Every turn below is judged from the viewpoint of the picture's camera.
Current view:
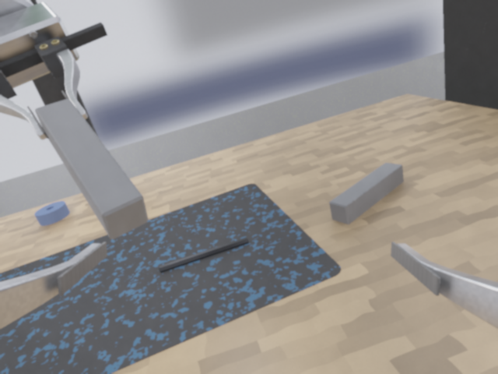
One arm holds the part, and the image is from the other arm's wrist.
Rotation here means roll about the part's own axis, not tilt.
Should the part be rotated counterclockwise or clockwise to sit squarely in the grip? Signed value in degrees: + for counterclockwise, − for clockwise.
9

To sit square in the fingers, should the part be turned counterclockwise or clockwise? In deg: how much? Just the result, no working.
counterclockwise, 9 deg
